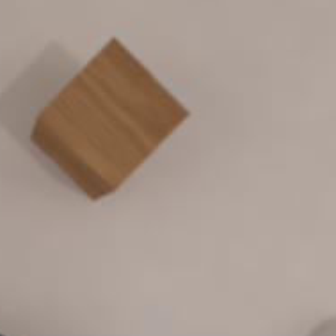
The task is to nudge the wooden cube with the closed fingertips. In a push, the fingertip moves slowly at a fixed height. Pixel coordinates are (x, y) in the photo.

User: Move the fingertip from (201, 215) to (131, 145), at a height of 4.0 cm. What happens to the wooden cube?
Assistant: It slides along with almost no turn.
